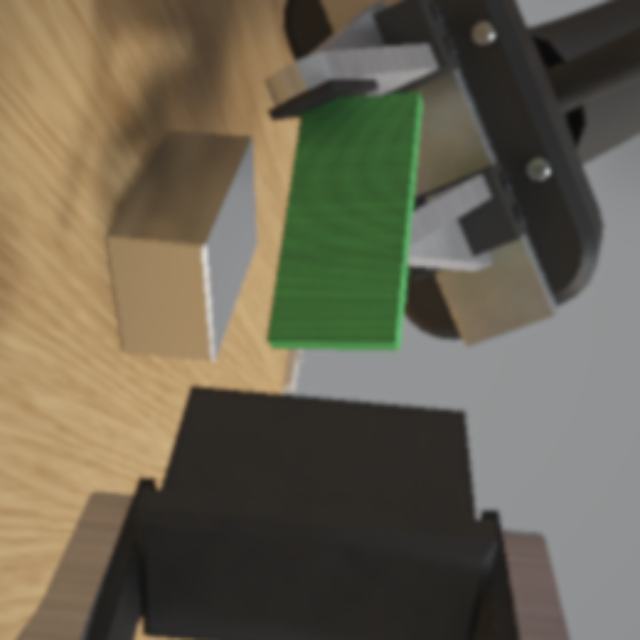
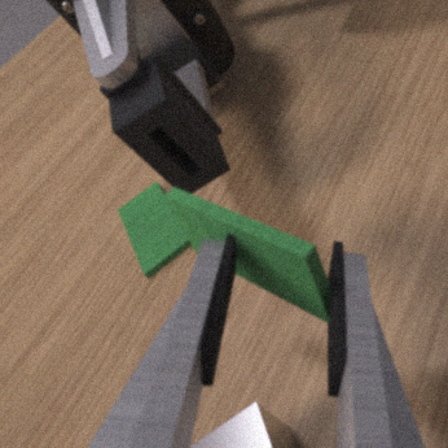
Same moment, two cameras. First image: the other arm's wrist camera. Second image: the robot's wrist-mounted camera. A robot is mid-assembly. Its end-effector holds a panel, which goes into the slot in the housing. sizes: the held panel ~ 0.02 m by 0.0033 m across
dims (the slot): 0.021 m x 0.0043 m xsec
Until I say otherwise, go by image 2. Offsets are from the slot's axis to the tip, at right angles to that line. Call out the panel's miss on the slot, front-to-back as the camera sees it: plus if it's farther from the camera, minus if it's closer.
+1 mm

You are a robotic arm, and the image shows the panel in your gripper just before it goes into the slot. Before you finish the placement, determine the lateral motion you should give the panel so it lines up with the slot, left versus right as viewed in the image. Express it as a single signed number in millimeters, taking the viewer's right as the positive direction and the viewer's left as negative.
+2 mm

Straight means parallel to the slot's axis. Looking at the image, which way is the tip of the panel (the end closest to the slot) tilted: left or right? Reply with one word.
left

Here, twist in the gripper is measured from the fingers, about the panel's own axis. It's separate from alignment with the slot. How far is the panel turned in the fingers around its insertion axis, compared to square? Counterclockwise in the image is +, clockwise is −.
32°

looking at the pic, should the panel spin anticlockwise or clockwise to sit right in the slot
anticlockwise

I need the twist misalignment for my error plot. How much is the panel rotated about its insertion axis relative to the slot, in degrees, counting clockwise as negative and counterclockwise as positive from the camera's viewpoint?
-16°

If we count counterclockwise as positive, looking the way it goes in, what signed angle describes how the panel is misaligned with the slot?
-16°

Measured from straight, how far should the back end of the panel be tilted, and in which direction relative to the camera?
17°, away from the camera

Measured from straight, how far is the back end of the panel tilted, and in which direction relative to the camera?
17°, toward the camera

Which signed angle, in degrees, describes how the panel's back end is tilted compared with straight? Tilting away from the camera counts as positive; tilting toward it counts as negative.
-17°
